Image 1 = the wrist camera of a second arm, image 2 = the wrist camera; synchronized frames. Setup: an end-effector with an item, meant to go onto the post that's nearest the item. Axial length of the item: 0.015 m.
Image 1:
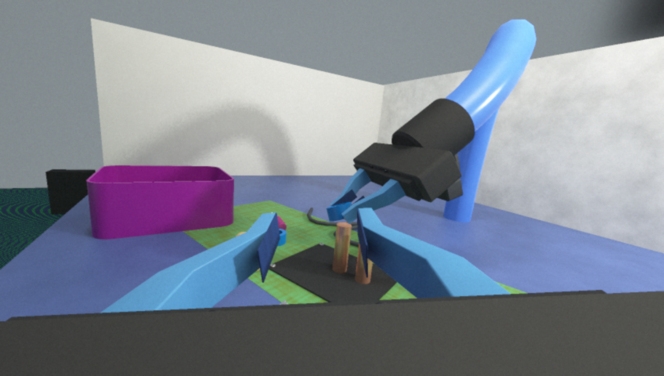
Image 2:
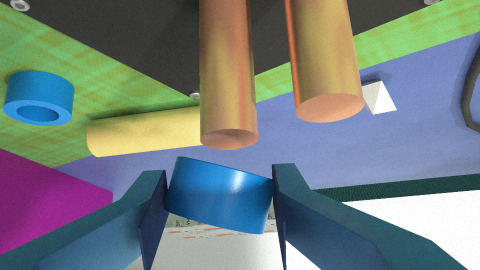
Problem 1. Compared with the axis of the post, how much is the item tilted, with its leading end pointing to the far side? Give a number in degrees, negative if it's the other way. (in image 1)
-11

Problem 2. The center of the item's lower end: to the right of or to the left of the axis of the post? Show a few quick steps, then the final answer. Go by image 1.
Leading end at (341, 218), post at (344, 224)
Gap along the axis ≈ 7.8 mm
Pushed straight on, it lands at (341, 224)
Its miss has a component of 2.9 px left
Scale that way ≈ 0.86 px/mm
Offset = 2.9 / 0.86 = 3.4 mm
Answer: left

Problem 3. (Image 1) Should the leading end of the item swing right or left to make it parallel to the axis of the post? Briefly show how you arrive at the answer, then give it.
Leading end at (341, 218)
10 mm back along its center line: (339, 209)
If it were straight, that would be at (342, 209)
The difference has a component of 2.9 px left
At about 0.87 px/mm, that's 2.9 / 0.87 = 3.3 mm
Its back end leans asin(3.3 / 10) = 19° that way, so its leading end points right
Answer: left
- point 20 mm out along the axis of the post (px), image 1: (345, 208)
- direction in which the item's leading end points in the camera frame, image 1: [0.23, 0.97, 0.00]
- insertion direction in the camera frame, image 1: [-0.09, 0.98, 0.20]
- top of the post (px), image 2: (229, 140)
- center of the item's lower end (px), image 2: (226, 168)
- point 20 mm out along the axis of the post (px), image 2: (231, 207)
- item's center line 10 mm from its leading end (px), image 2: (218, 201)
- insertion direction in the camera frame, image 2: [-0.04, -0.93, 0.37]
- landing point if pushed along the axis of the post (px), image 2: (225, 144)
